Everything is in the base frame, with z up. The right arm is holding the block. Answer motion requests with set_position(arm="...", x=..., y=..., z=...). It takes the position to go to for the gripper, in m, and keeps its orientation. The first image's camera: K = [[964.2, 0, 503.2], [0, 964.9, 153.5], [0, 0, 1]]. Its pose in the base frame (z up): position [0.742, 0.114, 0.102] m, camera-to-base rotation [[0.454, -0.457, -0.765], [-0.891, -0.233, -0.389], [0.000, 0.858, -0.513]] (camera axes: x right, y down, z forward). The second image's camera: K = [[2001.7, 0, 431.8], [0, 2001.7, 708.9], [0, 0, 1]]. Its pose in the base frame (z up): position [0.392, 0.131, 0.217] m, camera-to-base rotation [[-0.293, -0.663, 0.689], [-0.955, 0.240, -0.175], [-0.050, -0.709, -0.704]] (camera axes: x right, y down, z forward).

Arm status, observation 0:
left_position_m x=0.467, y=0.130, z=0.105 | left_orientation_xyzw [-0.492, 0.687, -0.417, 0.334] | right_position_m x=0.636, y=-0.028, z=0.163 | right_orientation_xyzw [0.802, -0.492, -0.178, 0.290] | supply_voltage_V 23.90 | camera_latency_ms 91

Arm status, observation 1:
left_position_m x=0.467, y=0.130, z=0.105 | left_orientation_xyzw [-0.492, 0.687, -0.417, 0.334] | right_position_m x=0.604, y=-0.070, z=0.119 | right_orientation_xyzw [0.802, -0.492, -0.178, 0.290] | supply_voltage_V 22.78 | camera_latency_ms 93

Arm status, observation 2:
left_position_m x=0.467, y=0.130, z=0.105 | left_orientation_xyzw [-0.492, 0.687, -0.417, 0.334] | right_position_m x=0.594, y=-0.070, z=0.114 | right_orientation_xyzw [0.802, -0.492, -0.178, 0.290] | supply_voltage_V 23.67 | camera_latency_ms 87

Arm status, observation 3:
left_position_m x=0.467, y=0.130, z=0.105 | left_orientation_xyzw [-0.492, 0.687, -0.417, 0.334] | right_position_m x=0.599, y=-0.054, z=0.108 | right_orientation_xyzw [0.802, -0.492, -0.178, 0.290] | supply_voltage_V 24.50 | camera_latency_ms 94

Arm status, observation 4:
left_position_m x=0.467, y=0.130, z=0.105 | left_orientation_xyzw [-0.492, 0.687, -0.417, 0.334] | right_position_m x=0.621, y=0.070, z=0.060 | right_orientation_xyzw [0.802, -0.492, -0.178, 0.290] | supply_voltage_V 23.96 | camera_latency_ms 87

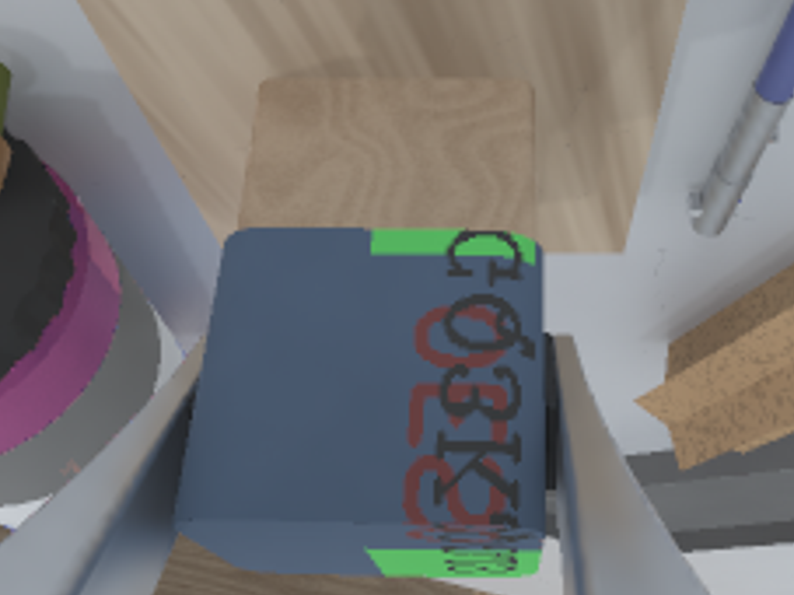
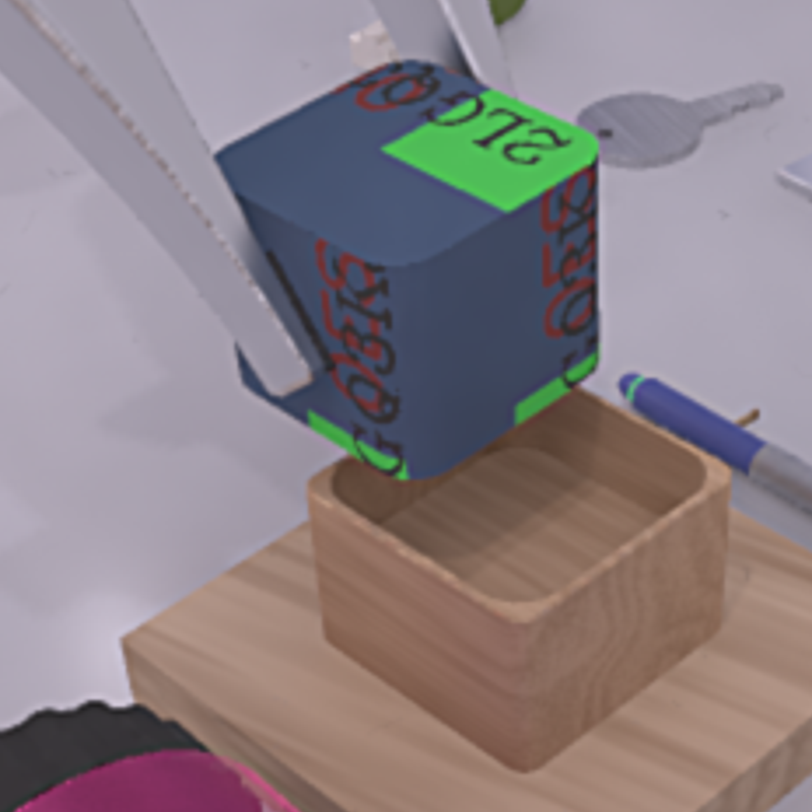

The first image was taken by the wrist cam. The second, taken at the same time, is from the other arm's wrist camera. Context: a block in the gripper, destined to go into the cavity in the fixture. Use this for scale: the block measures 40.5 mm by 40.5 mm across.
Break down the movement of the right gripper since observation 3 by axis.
x=0.022, y=0.124, z=-0.048
